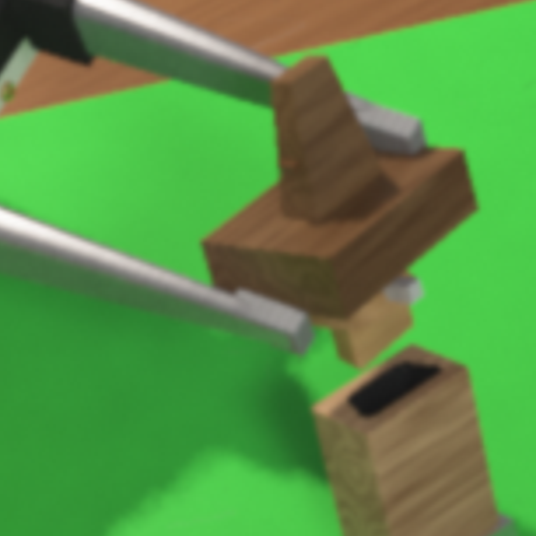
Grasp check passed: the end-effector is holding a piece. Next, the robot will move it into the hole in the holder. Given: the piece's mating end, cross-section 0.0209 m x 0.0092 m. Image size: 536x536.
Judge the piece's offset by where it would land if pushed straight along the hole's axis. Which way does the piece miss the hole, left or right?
left
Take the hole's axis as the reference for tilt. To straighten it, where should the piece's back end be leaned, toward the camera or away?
It should be leaned toward the camera.
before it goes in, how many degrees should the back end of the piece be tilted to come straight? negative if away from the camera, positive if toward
+4°
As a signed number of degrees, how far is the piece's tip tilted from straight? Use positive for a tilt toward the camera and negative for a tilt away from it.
+4°
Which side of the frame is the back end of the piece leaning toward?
Left
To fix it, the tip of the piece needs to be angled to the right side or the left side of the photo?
It needs to be angled to the left side.
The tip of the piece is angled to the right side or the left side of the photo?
It is angled to the right side.
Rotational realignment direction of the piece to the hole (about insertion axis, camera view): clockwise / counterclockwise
clockwise
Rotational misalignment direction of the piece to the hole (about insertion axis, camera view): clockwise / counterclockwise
counterclockwise
